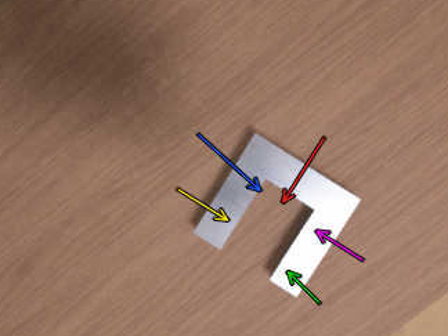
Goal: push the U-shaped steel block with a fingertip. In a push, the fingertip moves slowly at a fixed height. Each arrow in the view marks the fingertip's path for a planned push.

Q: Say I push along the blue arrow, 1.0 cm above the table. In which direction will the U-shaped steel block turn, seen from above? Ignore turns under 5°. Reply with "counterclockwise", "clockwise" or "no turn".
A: no turn
